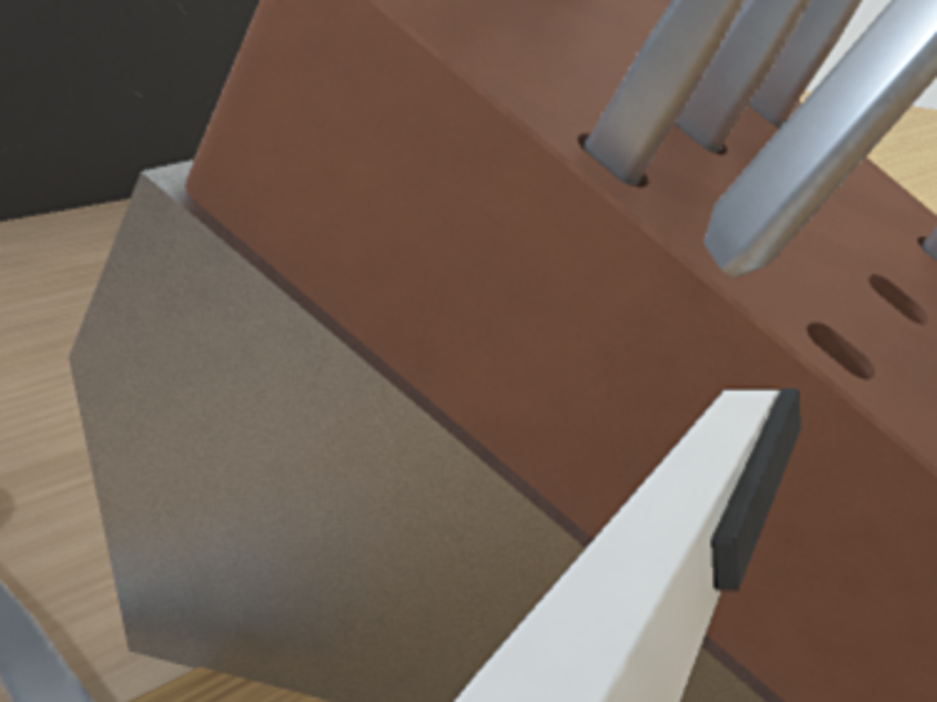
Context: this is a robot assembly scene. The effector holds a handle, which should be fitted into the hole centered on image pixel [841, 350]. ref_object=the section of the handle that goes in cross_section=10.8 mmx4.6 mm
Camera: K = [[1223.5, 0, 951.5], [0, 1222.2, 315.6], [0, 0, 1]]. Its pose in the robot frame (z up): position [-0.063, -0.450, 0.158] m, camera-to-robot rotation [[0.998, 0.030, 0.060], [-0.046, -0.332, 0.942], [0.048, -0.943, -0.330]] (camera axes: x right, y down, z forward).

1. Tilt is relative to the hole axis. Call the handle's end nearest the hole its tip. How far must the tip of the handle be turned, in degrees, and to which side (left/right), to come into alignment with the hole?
5.6 degrees, right
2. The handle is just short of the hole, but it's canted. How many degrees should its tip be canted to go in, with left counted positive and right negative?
-5.6°
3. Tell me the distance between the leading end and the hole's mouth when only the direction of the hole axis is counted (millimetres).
29.4 mm
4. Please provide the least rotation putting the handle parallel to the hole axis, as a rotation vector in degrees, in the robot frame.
[8, -7, -6]
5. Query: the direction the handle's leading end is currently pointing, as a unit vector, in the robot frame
[-0.63, 0.01, -0.77]
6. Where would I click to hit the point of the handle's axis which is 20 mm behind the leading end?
(834, 128)
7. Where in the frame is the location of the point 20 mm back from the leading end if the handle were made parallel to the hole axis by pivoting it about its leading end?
(813, 123)
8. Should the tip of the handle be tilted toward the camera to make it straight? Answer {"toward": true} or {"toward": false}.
{"toward": false}
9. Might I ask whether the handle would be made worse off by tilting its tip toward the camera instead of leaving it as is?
Yes
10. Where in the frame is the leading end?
(720, 259)
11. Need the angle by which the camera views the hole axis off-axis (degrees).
60.9°
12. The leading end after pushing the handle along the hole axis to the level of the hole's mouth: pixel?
(602, 432)
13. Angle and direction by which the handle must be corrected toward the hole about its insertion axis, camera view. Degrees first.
33.2° counterclockwise
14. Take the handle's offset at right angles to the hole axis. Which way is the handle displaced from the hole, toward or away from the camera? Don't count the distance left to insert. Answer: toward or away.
toward
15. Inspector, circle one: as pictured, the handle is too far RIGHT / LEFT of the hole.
Left
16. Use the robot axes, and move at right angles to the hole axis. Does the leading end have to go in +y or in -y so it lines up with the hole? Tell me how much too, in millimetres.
+y, 47.9 mm
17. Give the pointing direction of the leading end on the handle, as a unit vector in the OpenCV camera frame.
[-0.67, 0.71, 0.23]
